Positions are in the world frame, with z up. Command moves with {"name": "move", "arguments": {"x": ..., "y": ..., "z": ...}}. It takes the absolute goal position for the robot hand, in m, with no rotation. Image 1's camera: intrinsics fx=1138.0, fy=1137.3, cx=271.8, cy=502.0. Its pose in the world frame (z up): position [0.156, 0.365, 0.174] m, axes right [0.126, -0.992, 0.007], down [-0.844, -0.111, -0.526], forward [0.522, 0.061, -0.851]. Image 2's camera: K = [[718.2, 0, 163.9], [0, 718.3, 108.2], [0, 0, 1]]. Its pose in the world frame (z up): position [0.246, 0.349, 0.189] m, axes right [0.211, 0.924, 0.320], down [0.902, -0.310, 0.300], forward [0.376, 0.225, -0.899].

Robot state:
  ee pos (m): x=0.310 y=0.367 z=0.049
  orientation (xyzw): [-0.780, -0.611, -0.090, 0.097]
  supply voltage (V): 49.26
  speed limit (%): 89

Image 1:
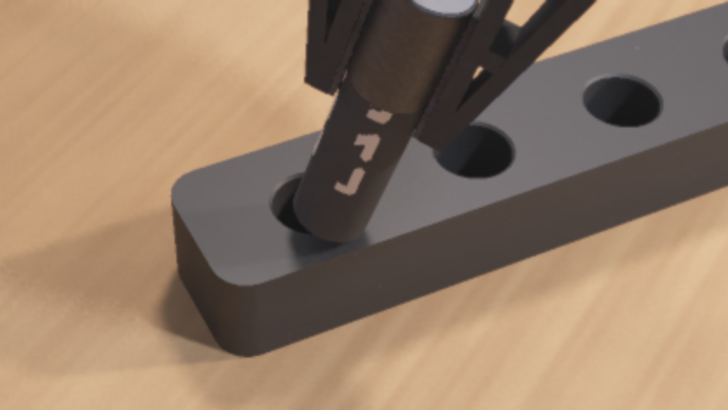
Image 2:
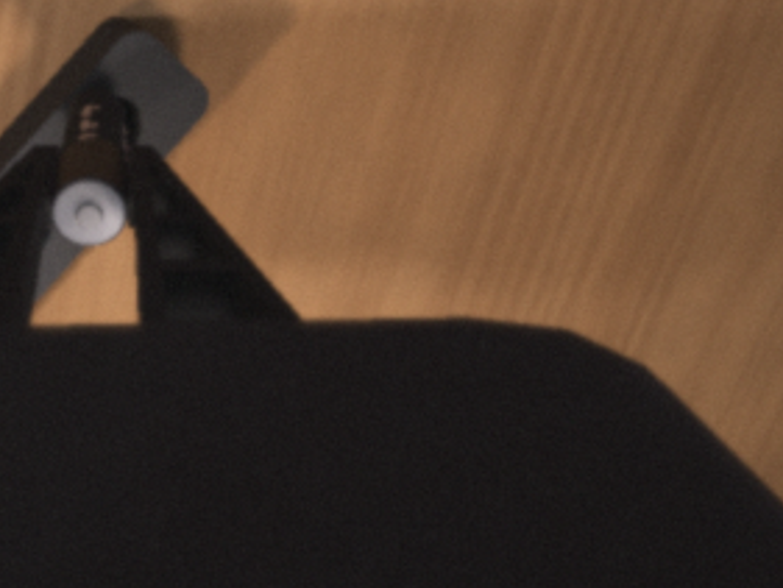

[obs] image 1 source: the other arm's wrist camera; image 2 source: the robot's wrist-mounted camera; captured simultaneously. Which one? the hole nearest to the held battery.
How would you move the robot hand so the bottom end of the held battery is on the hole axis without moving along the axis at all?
{"name": "move", "arguments": {"x": 0.316, "y": 0.371, "z": 0.049}}
